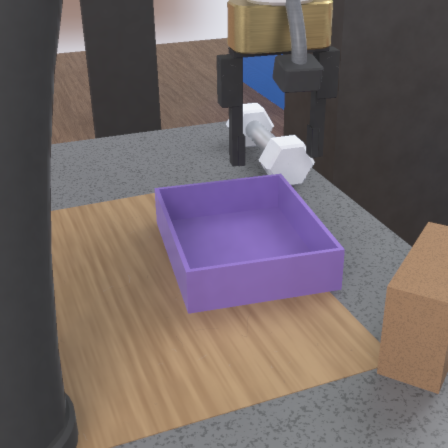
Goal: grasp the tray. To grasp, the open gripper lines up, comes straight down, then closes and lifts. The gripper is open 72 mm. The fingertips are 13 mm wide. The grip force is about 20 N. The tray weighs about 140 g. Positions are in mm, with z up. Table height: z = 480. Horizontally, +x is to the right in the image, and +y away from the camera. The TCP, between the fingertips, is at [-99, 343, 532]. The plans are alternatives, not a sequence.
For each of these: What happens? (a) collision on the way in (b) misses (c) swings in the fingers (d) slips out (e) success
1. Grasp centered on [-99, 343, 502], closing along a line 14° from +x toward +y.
b
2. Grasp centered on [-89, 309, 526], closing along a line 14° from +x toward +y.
b
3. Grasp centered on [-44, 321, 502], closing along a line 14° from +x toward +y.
a
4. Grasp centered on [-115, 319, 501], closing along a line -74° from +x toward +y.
e
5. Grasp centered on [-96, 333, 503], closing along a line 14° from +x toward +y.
a
